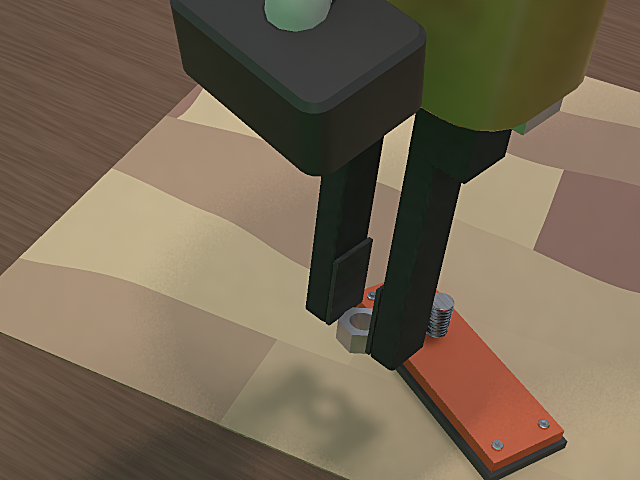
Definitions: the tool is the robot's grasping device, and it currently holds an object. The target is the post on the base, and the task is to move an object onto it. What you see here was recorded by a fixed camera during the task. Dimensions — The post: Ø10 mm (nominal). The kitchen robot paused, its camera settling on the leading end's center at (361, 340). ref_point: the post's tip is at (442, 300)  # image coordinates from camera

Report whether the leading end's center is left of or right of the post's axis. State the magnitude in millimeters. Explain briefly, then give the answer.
Leading end at (361, 340), post at (442, 300)
Gap along the axis ≈ 3.2 mm
Pushed straight on, it lands at (359, 346)
Its miss has a component of 70.9 px left
Scale that way ≈ 2.69 px/mm
Offset = 70.9 / 2.69 = 26.4 mm
Answer: Left, 26.4 mm
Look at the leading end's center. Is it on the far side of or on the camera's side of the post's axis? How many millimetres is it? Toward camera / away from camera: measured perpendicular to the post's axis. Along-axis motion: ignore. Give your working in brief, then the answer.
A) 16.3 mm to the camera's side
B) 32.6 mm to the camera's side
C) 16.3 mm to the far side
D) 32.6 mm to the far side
Leading end at (361, 340), post at (442, 300)
Gap along the axis ≈ 3.2 mm
Pushed straight on, it lands at (359, 346)
Its miss has a component of 61.6 px towards the camera
Scale that way ≈ 1.89 px/mm
Offset = 61.6 / 1.89 = 32.6 mm
Answer: B
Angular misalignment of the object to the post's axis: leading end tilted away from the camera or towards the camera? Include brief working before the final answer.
If it were straight, the object would be seen about 44° from end-on
It's seen about 52° from end-on
Its back end leans 52 - 44 = 8° away from the camera, so its leading end points towards the camera
Answer: Towards
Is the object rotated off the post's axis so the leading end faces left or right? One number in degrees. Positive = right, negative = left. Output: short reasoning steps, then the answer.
Leading end at (361, 340)
10 mm back along its center line: (364, 318)
If it were straight, that would be at (364, 320)
The difference has a component of 0.9 px left
At about 2.81 px/mm, that's 0.9 / 2.81 = 0.3 mm
Its back end leans asin(0.3 / 10) = 2° that way, so its leading end points right
Answer: 2
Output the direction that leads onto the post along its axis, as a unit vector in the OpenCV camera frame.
[-0.09, 0.75, 0.66]
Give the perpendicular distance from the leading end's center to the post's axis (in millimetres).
41.9 mm
